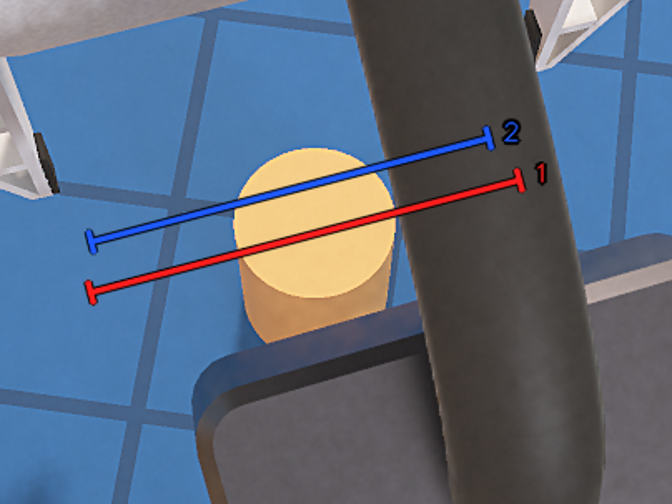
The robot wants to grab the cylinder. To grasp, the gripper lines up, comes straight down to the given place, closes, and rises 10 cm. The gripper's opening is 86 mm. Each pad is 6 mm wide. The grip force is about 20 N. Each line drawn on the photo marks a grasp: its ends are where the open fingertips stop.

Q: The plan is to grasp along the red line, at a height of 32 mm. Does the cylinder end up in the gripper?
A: Yes
